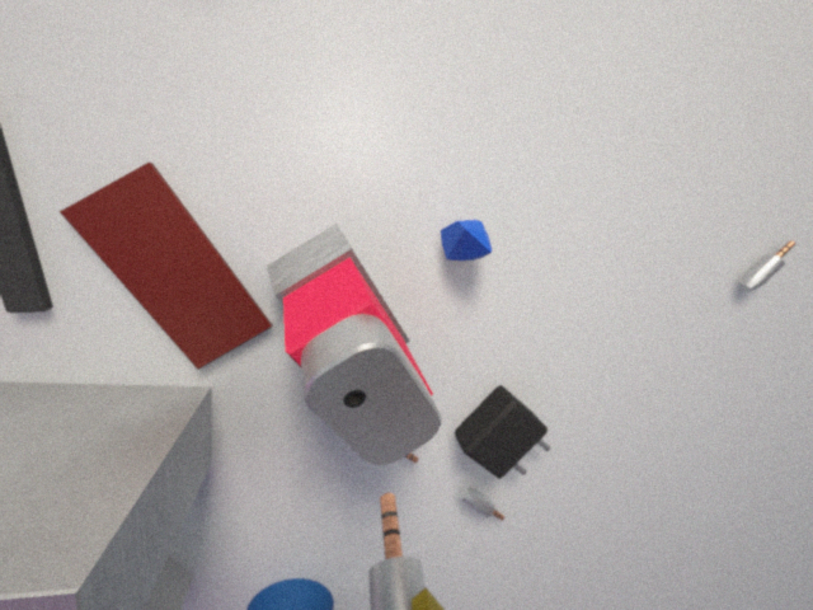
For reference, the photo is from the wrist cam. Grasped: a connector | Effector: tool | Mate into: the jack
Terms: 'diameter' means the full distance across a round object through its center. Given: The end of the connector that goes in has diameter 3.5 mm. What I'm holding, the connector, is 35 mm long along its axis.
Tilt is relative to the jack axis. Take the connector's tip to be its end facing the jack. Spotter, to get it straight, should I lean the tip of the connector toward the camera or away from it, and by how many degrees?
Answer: Away from the camera, 4°
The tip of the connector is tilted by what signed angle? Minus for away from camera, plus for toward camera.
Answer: +4°
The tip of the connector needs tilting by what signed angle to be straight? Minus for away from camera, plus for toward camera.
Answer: -4°
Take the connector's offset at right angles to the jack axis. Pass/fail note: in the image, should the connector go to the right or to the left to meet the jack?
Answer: To the left
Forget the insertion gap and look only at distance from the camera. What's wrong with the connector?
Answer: Too far from the camera.
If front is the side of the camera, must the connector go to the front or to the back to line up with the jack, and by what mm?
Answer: To the front, 3 mm.
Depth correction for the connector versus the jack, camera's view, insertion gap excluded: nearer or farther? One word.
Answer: nearer
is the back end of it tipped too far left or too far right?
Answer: left
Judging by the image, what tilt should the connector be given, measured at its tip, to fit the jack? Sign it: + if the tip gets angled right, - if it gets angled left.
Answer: -10°
